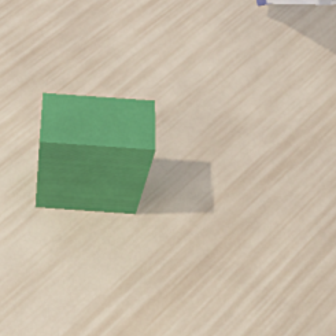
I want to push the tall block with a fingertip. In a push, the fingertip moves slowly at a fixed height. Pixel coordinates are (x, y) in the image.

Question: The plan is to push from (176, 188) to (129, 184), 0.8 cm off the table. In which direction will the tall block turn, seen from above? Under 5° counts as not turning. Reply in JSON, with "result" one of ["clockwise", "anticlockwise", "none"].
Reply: {"result": "none"}
